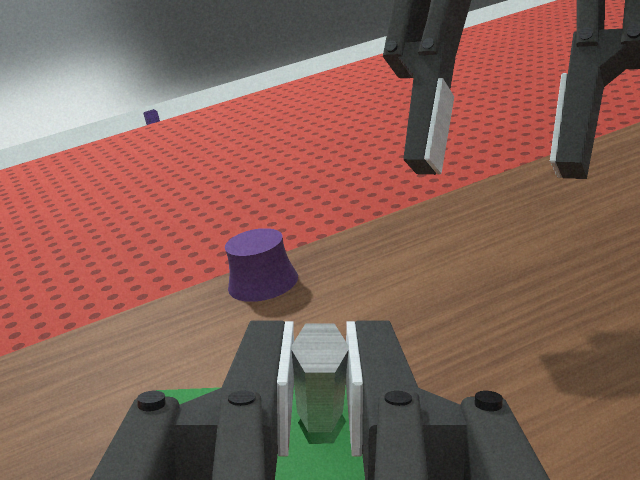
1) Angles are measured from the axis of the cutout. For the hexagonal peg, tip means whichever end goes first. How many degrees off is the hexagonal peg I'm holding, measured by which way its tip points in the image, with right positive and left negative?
-13°
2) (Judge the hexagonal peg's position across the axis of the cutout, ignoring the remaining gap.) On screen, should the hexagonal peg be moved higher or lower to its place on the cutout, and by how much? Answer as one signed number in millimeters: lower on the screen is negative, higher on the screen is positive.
-0.9 mm
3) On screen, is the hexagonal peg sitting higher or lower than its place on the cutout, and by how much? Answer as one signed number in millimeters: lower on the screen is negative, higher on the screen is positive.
+0.9 mm
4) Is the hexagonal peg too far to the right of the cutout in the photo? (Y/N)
Y
